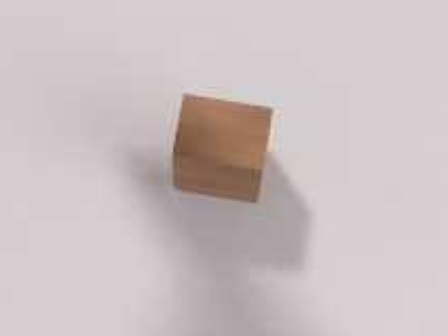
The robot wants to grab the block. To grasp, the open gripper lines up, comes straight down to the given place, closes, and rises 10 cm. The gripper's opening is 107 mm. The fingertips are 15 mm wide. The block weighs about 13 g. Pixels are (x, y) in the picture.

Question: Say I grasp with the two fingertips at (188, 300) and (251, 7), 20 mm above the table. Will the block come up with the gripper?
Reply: Yes
